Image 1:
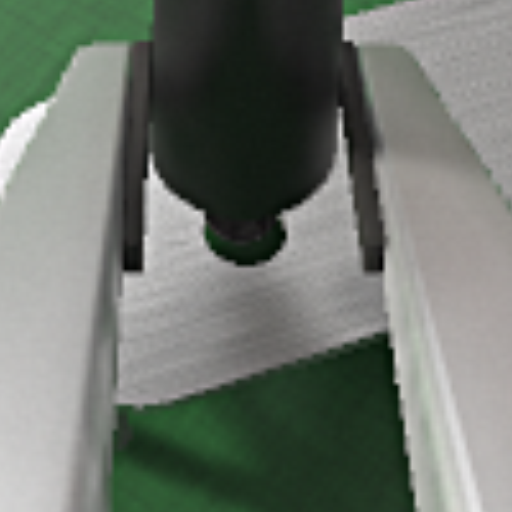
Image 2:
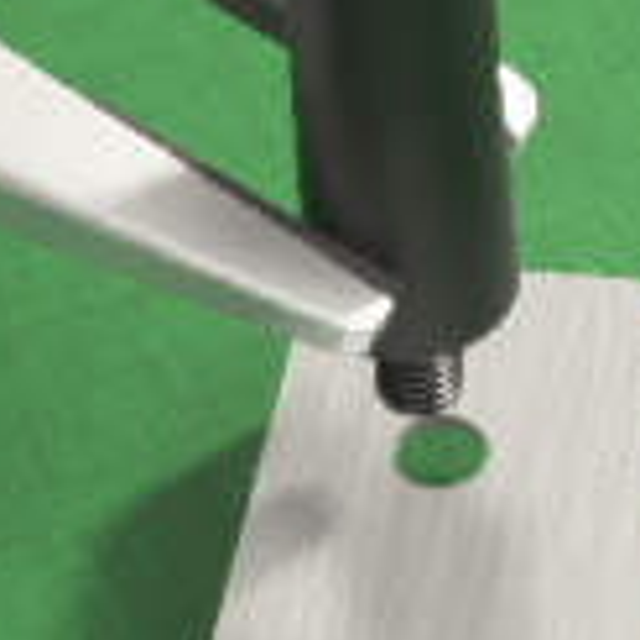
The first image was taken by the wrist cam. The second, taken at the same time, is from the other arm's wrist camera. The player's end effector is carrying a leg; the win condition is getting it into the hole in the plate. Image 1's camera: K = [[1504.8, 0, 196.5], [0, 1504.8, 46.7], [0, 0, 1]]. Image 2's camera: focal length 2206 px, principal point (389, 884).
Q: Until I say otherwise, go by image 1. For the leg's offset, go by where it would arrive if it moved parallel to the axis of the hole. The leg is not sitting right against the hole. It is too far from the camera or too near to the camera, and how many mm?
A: Too near to the camera, by 3 mm.
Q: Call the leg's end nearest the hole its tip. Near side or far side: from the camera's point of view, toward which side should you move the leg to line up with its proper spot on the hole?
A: Far side
